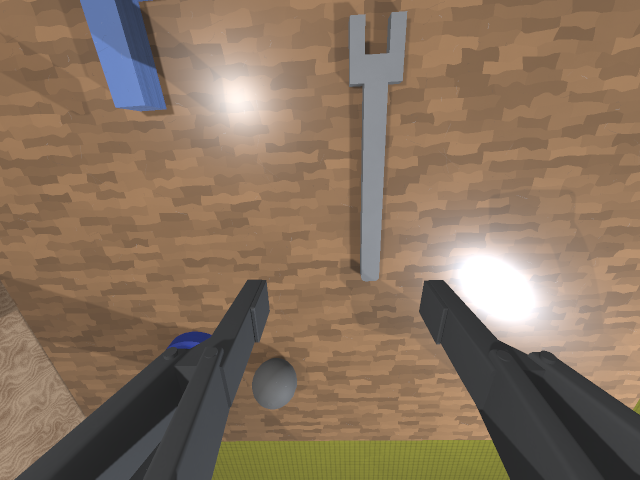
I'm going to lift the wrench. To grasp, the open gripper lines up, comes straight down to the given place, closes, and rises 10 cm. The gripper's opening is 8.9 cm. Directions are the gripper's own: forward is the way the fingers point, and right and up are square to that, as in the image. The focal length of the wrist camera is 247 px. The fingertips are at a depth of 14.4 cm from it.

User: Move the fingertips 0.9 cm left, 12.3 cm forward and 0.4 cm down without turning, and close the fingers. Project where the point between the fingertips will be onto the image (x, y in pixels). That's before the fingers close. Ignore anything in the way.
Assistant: (328, 230)

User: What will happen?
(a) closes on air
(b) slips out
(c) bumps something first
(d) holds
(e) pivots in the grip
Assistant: c
